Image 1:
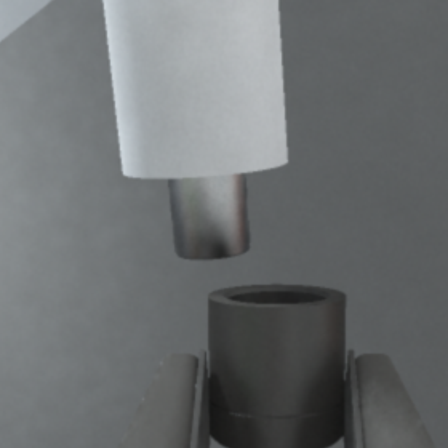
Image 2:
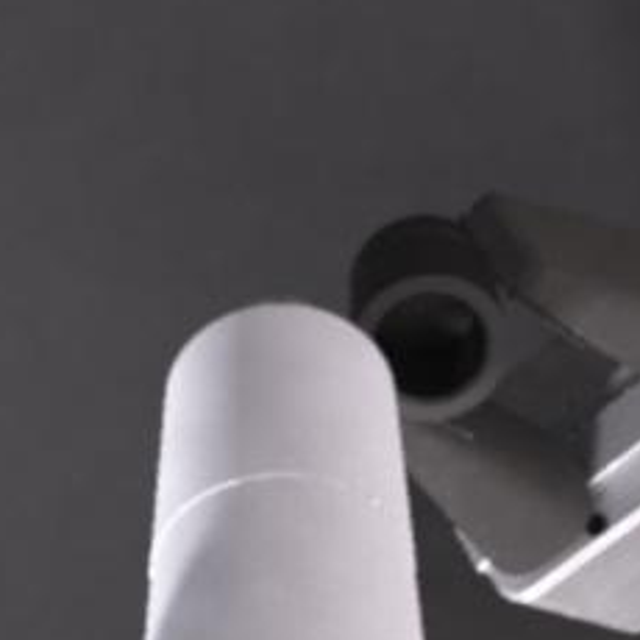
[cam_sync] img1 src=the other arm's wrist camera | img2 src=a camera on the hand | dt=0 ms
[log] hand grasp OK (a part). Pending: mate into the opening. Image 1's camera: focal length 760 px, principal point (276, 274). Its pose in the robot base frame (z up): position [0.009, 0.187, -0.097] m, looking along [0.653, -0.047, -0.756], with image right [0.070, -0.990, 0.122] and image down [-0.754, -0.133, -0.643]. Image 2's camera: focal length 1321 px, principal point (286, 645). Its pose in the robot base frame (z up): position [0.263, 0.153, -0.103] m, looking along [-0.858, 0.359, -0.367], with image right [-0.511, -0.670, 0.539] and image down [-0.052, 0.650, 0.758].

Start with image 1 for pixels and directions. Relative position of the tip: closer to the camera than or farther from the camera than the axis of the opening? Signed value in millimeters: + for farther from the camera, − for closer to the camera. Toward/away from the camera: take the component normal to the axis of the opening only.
19.0

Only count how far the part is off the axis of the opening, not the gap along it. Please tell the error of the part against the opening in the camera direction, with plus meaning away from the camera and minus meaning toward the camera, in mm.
+19.0 mm

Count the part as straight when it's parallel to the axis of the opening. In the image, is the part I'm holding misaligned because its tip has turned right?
Yes

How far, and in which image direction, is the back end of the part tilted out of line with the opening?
4° to the left

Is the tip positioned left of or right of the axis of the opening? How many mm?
11.3 mm left

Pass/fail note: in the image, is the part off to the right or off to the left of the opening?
Off to the left

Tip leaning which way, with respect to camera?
Away from the camera.
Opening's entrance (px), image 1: (276, 294)
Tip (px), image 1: (213, 251)
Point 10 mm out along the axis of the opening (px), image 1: (276, 235)
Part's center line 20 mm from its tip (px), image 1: (204, 145)
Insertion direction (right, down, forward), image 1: [0.00, 0.99, 0.14]
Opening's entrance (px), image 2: (429, 350)
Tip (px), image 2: (279, 338)
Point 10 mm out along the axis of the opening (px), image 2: (433, 382)
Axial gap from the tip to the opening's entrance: 5.3 mm
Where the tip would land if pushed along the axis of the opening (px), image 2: (280, 322)
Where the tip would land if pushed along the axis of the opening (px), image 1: (213, 278)

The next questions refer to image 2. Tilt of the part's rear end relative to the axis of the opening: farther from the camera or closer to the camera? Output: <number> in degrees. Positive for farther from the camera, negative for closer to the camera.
7

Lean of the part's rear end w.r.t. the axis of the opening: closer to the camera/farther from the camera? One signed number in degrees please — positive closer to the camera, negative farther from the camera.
-7
